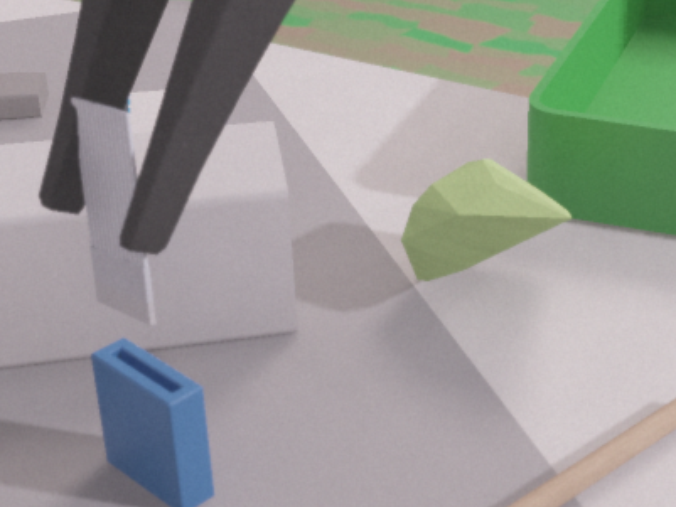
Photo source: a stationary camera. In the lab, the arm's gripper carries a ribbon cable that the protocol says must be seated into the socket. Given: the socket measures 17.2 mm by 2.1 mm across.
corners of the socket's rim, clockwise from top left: (110, 352), (120, 347), (182, 386), (172, 392)
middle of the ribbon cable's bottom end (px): (125, 312)
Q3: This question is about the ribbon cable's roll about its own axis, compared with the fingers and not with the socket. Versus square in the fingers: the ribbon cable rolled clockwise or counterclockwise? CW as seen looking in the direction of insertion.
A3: clockwise
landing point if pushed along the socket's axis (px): (133, 368)
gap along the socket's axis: 11.4 mm
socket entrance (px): (145, 369)
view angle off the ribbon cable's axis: 68 degrees
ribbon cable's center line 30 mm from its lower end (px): (104, 139)
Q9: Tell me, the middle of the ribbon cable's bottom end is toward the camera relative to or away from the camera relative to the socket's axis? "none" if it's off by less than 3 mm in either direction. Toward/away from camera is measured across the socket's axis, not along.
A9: none
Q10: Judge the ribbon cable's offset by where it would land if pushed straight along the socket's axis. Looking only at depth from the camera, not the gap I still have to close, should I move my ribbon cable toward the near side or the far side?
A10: Toward the near side.
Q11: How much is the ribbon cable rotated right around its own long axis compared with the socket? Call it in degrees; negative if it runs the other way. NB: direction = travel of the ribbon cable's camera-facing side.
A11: -2
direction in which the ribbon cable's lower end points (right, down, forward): [0.03, 0.95, 0.30]
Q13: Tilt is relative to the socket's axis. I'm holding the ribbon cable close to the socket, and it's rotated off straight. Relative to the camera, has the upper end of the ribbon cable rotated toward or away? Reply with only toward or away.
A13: away
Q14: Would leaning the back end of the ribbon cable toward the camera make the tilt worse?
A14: No
